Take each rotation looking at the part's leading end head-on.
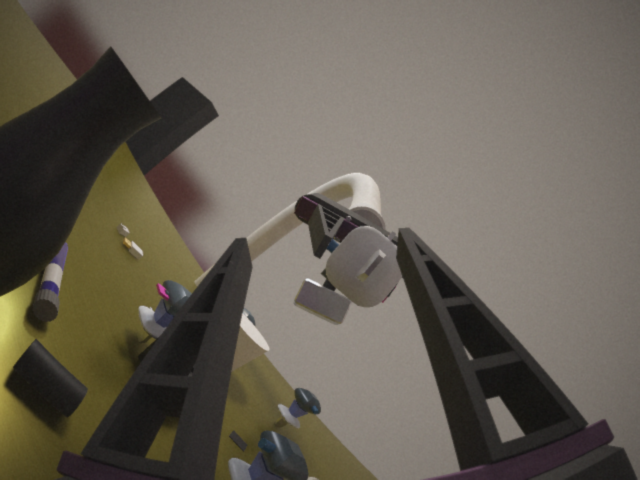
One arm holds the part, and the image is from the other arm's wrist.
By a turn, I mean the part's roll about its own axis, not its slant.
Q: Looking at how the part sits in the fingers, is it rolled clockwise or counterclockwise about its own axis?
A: clockwise
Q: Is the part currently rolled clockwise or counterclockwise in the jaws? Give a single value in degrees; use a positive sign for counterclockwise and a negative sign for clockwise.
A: -11
